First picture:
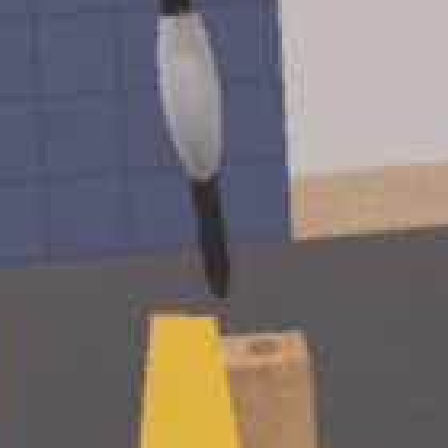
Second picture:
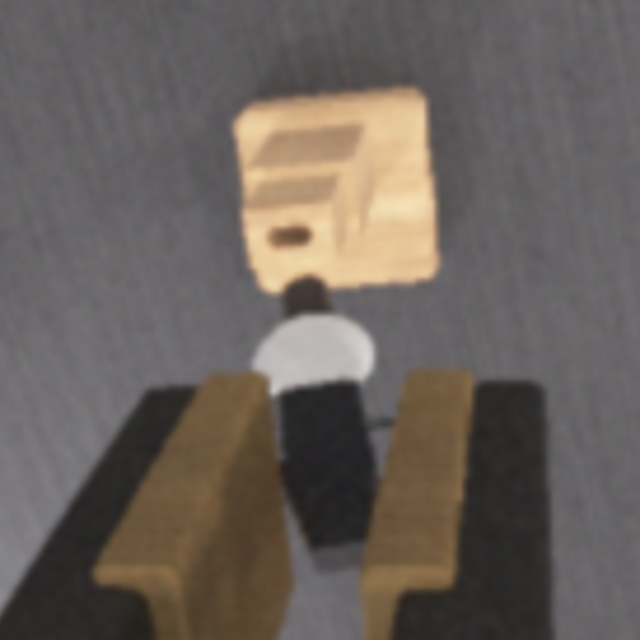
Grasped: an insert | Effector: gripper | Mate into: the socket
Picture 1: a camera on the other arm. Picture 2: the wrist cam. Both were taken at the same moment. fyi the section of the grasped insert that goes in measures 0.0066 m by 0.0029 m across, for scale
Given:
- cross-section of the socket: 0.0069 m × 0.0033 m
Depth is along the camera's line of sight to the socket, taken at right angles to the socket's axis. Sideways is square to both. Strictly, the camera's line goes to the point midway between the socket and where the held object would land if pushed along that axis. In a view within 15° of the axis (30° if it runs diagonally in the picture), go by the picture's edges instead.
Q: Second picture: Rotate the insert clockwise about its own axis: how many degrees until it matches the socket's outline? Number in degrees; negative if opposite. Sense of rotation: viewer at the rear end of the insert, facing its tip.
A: 0
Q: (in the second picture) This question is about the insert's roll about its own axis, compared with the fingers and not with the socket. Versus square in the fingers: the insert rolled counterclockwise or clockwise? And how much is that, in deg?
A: 3° counterclockwise
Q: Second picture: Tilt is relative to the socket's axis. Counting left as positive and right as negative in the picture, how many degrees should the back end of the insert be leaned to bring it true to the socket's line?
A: 11°
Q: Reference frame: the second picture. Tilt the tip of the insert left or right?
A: Right
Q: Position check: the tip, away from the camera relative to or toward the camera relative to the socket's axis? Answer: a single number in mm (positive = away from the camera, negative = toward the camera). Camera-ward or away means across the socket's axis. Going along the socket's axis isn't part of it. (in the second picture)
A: 2.6
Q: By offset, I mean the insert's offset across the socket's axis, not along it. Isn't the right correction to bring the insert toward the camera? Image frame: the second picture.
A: Yes
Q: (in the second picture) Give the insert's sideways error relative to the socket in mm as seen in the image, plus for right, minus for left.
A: +4.1 mm
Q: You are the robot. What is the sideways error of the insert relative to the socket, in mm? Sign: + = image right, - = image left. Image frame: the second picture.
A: +4.1 mm
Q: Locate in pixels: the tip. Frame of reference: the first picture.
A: (221, 291)
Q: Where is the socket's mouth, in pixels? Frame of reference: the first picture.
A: (263, 347)
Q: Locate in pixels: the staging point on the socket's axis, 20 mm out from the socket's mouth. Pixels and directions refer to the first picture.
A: (253, 163)
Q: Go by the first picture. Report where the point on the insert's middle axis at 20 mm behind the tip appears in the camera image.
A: (193, 113)
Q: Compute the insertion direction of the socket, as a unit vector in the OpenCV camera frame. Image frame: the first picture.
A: [0.05, 0.99, 0.10]
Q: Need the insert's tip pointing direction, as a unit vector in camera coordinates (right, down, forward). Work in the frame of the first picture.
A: [0.12, 0.95, 0.27]
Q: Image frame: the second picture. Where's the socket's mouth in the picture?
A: (290, 236)
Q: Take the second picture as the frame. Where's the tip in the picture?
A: (304, 279)
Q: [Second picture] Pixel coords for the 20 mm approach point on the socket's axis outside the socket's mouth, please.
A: (268, 287)
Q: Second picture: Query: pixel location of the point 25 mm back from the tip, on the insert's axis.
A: (315, 365)
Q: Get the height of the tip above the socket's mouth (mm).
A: 6.9
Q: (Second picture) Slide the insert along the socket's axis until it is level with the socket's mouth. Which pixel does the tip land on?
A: (310, 262)
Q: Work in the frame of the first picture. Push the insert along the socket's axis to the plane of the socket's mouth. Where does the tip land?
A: (225, 355)
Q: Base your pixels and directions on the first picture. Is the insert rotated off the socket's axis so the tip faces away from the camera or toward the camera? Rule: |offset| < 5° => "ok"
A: away
